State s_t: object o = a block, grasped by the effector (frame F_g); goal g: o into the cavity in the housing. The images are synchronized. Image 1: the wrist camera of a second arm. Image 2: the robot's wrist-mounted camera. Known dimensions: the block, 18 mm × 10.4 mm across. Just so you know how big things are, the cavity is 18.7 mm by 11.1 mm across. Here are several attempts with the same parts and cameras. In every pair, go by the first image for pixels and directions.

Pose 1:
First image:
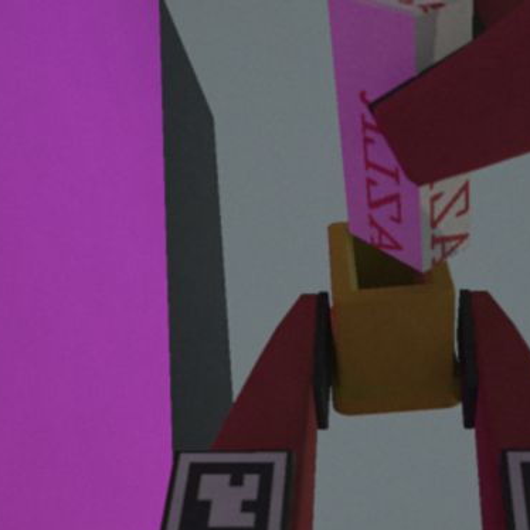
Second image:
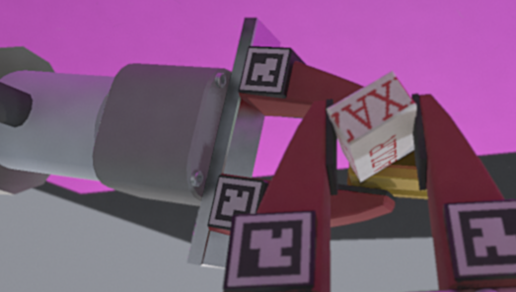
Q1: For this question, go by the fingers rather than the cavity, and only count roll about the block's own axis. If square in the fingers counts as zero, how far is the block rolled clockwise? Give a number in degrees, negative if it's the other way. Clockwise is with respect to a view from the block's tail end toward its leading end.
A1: -28
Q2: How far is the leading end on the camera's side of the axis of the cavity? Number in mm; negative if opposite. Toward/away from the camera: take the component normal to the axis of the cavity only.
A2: +5
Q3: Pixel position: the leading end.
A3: [408, 241]
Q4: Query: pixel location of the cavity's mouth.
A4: [387, 254]
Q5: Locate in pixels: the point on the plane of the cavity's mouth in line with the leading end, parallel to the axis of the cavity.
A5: [409, 268]

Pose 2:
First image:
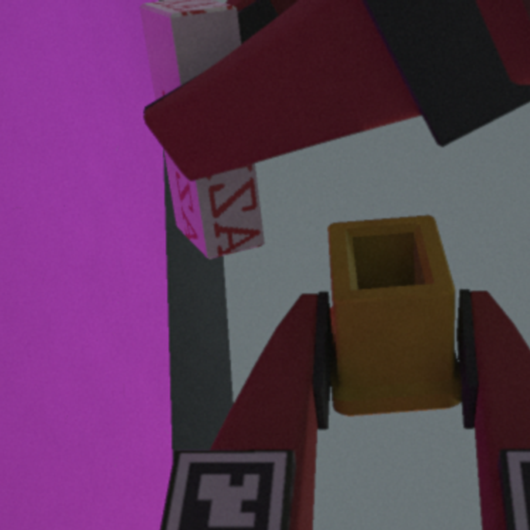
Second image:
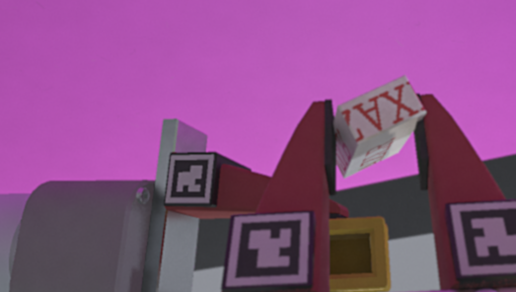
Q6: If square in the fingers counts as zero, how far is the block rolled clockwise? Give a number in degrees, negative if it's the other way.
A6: -24
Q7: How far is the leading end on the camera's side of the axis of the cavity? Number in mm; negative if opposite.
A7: -10
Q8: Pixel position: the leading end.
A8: [219, 237]
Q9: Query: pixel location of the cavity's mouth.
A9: [387, 254]
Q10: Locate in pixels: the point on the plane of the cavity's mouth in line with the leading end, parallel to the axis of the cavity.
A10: [220, 243]

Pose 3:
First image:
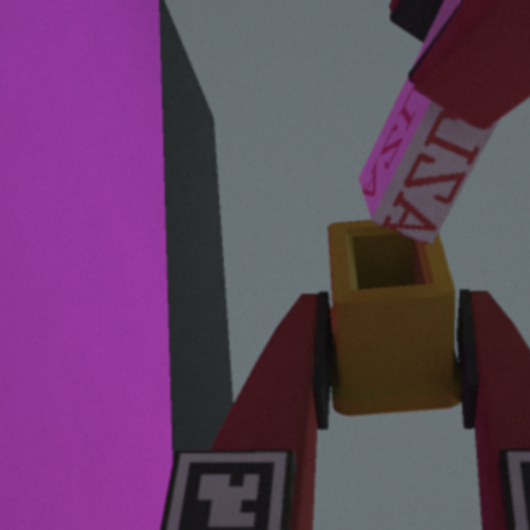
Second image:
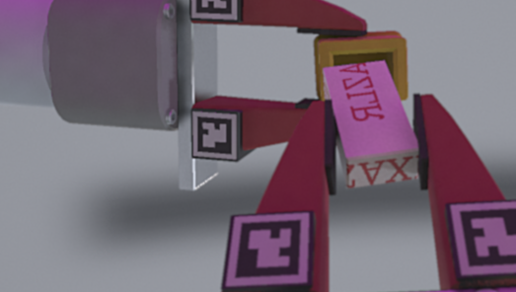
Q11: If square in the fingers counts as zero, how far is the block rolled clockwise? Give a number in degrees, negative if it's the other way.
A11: +3
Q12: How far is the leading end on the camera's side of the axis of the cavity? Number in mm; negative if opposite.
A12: +4
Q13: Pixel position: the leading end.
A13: [392, 212]
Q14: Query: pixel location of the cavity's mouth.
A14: [387, 254]
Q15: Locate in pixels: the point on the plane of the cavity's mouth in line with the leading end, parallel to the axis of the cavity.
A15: [393, 265]

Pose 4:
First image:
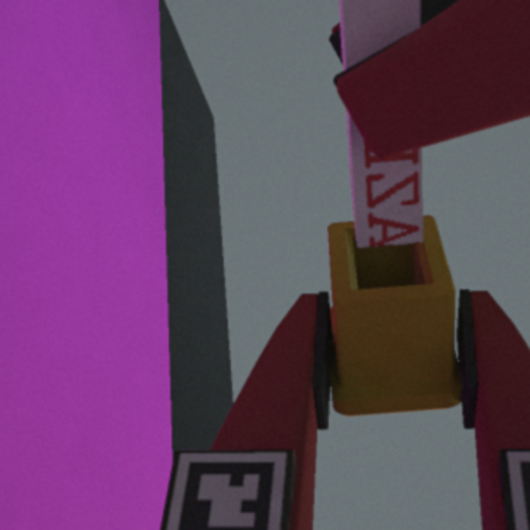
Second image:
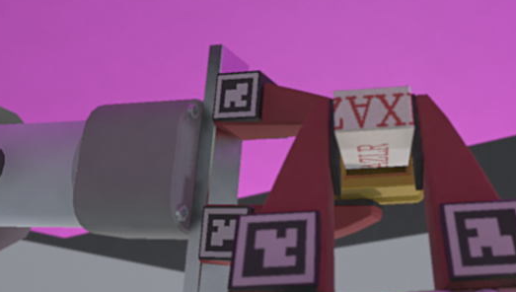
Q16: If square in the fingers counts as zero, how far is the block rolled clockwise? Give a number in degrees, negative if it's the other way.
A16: 0
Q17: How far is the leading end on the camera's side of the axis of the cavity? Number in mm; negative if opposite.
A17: 0
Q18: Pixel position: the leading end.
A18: [385, 220]
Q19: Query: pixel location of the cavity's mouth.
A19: [387, 254]
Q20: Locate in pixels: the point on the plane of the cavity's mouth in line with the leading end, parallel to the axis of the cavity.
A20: [387, 254]

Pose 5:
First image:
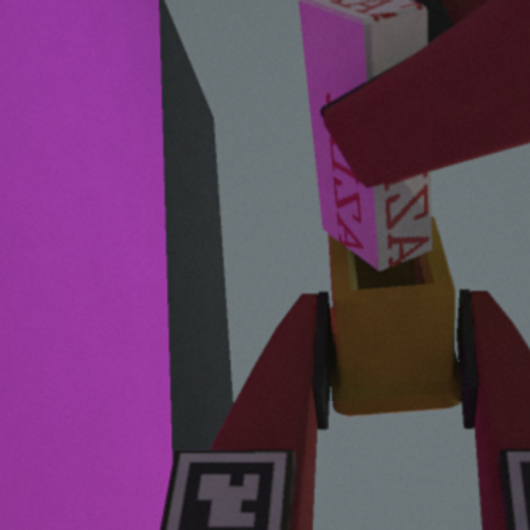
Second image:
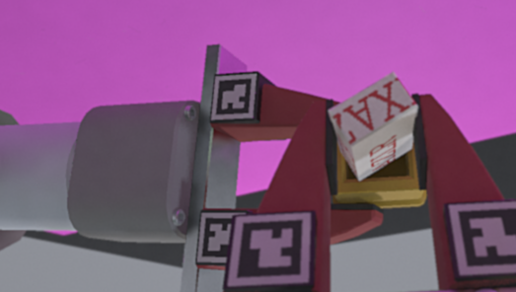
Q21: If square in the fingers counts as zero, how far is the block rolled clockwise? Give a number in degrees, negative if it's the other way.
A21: -29
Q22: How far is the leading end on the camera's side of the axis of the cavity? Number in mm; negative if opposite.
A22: 0
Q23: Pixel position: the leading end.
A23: [375, 241]
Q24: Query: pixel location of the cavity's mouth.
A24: [387, 254]
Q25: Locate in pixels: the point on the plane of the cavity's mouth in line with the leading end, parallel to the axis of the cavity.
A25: [376, 255]

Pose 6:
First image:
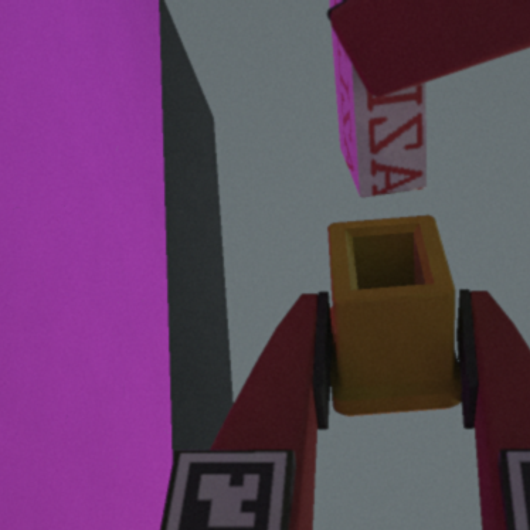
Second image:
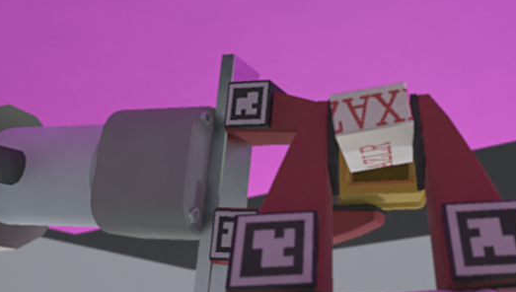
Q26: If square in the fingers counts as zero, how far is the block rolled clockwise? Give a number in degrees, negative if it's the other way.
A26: -6
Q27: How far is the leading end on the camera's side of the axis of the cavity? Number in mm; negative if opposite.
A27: 0
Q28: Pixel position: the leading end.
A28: [381, 169]
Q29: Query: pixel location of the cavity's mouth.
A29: [387, 254]
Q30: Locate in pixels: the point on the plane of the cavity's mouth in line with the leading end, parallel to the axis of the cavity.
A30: [385, 254]
